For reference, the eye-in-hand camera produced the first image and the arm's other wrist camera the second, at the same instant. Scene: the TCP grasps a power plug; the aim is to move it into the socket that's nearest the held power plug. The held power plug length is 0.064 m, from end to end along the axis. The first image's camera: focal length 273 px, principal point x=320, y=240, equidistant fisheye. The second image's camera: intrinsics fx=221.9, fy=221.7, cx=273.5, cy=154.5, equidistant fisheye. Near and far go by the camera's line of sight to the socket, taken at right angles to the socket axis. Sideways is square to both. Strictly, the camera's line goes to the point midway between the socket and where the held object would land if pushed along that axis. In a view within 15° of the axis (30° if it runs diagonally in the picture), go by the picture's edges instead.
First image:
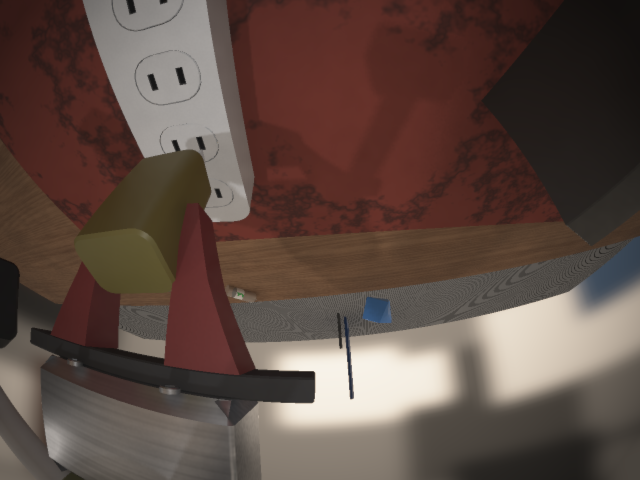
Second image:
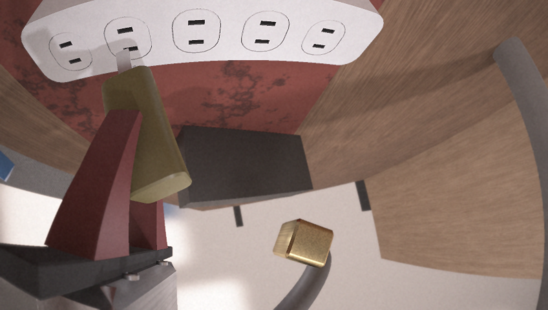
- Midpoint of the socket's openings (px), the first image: x=188, y=144
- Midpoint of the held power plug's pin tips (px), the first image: x=189, y=158
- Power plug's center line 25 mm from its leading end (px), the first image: x=168, y=187
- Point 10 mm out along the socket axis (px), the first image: x=182, y=159
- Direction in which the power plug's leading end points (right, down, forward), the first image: [-0.09, -0.65, 0.75]
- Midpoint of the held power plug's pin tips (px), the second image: x=126, y=59
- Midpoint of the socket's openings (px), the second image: x=127, y=40
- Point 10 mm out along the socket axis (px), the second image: x=124, y=54
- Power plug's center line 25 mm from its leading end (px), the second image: x=134, y=101
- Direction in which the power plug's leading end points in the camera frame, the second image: [-0.45, -0.88, 0.14]
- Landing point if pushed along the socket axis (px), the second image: x=129, y=45
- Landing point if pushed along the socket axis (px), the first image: x=195, y=143
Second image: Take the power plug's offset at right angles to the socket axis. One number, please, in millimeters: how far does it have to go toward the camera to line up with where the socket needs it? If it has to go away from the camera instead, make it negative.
+3 mm
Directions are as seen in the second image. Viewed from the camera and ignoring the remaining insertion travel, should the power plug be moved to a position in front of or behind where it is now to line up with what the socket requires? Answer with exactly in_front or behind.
in_front
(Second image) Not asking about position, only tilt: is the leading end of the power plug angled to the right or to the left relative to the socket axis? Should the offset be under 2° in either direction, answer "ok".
Left
